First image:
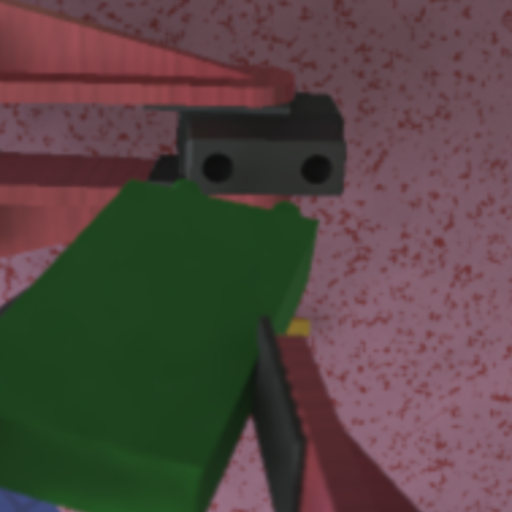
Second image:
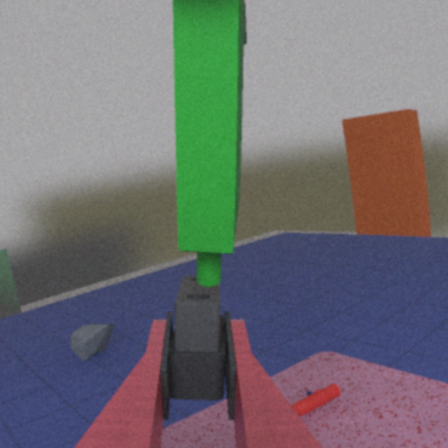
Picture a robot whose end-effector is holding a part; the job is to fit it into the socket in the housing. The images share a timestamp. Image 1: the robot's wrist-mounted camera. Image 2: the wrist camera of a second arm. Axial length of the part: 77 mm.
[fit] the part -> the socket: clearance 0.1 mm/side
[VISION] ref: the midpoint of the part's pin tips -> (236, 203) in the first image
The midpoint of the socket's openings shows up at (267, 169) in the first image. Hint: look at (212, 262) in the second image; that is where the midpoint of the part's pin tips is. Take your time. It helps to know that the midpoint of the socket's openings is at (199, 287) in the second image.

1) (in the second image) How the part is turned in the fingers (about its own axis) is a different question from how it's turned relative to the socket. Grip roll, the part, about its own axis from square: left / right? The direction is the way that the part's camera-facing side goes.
Left

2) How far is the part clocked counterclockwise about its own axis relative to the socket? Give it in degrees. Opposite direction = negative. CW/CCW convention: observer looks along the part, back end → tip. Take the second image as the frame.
-5

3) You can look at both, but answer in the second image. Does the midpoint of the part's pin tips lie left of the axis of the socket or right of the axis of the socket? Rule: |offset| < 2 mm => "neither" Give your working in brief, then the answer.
Tip at (212, 262), socket at (199, 287)
Gap along the axis ≈ 7.6 mm
Pushed straight in, it lands at (212, 293)
Its miss has a component of 12.8 px right
Scale that way ≈ 4.03 px/mm
Offset = 12.8 / 4.03 = 3.2 mm
So: Right

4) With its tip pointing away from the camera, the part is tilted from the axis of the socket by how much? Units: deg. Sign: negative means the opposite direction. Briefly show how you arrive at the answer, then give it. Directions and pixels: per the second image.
If it were straight, the part would be seen about 79° from end-on
It's seen about 60° from end-on
Its back end leans 79 - 60 = 19° toward the camera, so its tip points away from the camera
So: 19

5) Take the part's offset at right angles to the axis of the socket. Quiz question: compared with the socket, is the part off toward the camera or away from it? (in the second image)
Toward it
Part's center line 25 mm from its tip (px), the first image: (195, 266)
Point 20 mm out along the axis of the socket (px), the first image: (279, 215)
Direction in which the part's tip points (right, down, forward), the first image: [0.34, -0.40, 0.85]
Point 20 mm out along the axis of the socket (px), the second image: (200, 208)
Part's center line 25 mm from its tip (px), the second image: (213, 161)
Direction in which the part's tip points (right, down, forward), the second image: [0.01, 0.85, 0.52]
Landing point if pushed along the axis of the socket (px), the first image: (233, 186)
